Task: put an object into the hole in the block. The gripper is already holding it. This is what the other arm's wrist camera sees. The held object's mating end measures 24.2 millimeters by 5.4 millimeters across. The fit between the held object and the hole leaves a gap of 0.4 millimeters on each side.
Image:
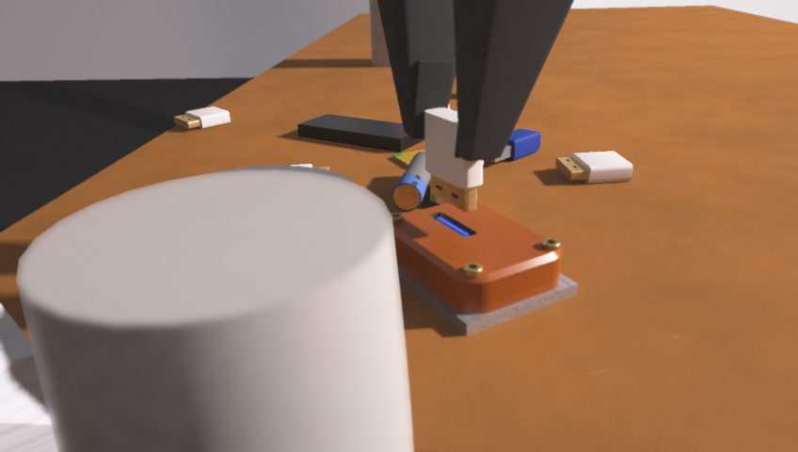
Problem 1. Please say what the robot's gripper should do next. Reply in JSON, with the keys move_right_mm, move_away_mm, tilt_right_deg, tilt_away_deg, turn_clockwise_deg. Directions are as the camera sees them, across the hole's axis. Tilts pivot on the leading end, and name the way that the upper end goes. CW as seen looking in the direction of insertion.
{"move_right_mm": -0.1, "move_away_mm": 0.0, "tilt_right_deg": 0, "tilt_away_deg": 0, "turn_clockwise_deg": 0}

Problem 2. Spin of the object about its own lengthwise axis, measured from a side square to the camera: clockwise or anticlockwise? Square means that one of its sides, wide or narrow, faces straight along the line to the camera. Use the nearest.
anticlockwise

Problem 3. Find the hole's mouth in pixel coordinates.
(452, 223)

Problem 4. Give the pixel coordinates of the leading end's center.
(452, 201)

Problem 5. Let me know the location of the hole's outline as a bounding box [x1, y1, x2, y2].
[429, 212, 476, 236]

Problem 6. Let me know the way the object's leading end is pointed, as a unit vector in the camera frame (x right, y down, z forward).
[0.03, 0.91, 0.41]

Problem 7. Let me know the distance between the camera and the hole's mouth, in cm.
23.0 cm

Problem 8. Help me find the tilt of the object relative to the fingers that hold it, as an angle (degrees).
7

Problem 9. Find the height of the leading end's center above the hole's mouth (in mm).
9

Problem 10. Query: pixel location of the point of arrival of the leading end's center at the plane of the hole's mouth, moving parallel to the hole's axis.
(452, 223)

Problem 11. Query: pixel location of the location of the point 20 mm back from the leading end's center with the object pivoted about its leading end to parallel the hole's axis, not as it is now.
(453, 149)
